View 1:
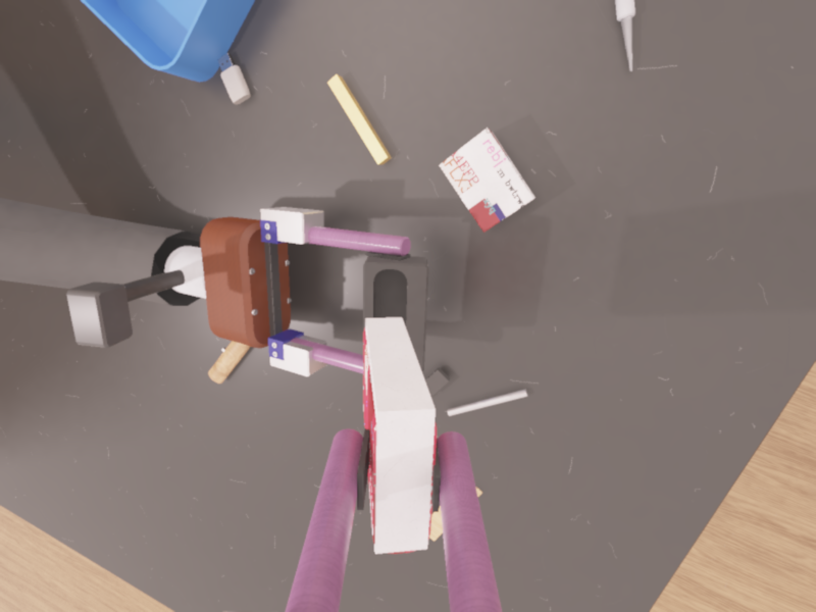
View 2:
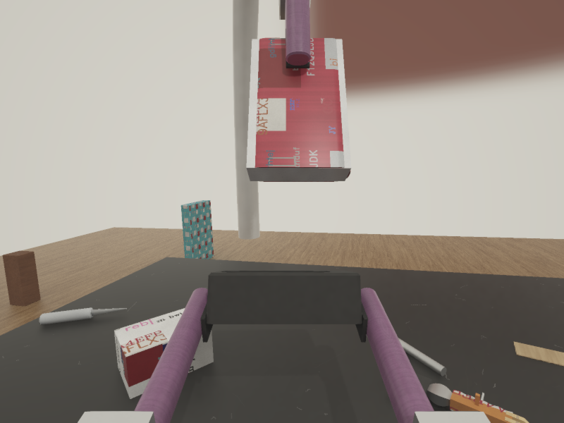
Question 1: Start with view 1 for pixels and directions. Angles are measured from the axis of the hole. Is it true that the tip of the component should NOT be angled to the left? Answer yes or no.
yes
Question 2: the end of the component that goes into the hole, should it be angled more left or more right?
right
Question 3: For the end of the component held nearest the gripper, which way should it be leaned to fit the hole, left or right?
left
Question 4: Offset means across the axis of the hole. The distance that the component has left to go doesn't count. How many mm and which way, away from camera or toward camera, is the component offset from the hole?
13.6 mm away from the camera.
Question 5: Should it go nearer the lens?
Yes
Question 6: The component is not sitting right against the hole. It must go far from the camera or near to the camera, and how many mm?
Near to the camera, by 13.6 mm.
